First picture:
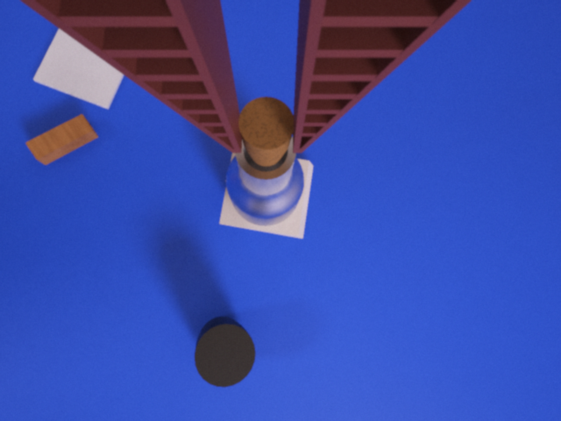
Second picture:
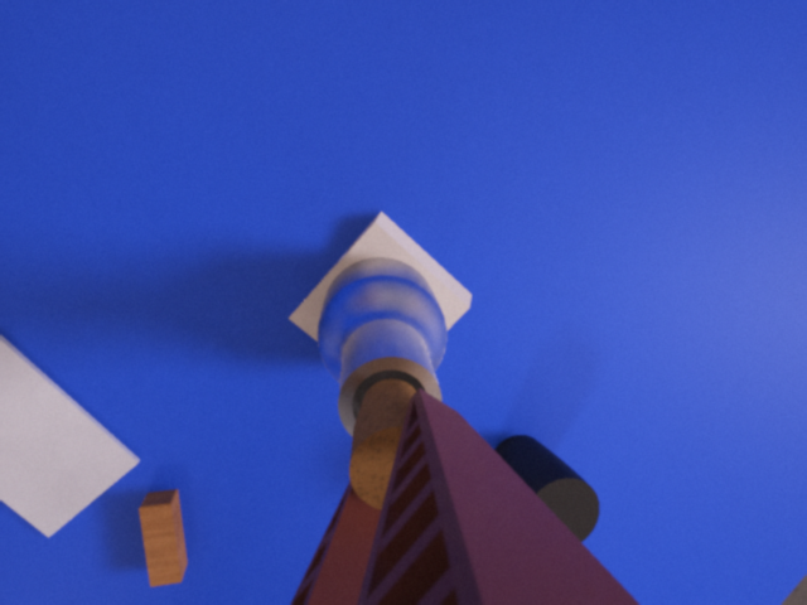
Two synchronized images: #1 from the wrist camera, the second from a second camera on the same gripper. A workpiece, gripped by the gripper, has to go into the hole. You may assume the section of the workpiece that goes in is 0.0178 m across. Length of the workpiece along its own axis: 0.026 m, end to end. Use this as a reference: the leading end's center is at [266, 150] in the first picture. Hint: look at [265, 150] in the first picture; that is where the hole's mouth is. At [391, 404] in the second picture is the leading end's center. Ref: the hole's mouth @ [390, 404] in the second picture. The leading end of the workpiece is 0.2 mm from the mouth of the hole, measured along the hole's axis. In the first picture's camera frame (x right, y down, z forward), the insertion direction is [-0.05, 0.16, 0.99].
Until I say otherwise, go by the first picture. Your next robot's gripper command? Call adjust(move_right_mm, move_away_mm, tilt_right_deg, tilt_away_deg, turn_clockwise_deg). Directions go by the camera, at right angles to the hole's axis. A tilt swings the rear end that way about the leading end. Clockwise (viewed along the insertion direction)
adjust(-0.2, 0.1, 0, 0, 0)

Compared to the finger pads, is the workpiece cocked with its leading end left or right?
left
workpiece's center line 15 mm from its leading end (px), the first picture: [266, 136]
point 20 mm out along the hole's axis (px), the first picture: [266, 130]
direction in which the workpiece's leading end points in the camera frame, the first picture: [-0.05, 0.16, 0.99]
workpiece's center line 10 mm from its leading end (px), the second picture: [393, 426]
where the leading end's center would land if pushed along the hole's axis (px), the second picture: [391, 404]
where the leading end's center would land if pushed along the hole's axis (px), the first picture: [266, 150]

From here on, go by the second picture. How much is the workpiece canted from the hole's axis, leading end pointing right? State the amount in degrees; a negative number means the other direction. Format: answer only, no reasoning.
0.0

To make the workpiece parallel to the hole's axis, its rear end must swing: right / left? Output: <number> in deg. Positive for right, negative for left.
0.0
